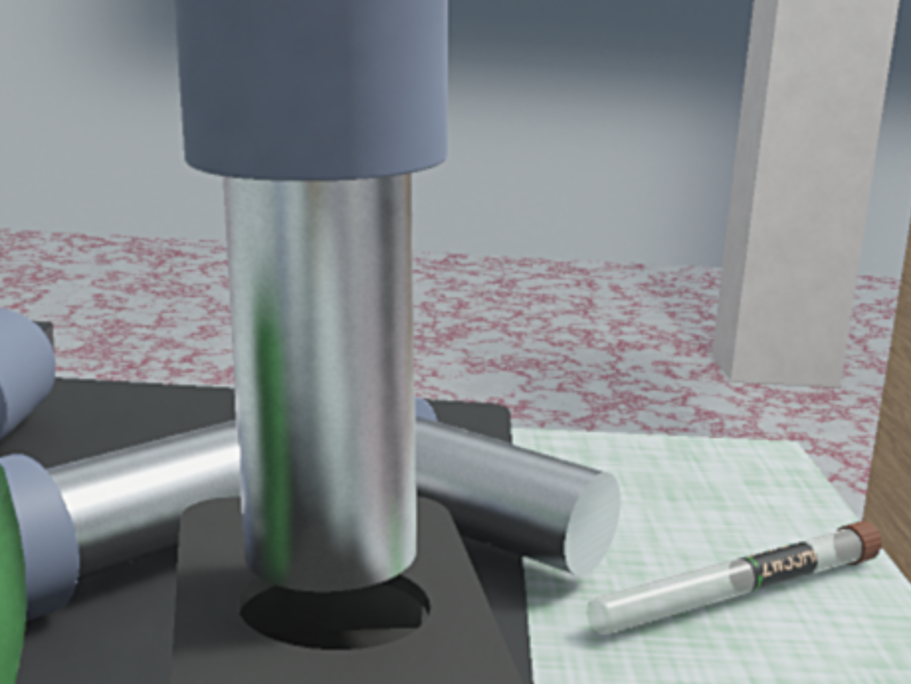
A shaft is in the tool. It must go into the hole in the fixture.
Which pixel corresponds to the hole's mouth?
(334, 602)

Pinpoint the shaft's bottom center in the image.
(330, 551)

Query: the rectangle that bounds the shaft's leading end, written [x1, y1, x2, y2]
[245, 515, 415, 591]

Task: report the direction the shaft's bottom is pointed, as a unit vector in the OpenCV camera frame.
[0.00, 0.95, 0.32]

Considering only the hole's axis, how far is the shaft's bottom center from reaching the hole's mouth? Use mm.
8.7 mm

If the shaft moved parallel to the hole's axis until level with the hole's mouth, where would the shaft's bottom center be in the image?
(329, 597)

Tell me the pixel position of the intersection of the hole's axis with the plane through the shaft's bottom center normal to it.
(336, 556)

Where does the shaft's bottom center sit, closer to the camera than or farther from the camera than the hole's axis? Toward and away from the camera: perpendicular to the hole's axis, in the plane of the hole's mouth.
Farther

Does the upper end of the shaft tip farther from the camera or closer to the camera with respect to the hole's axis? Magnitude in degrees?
Closer, 1 degree

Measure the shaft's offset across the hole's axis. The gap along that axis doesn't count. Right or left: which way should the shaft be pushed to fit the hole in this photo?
It should be pushed to the right.

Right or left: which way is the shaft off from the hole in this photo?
It's off to the left.
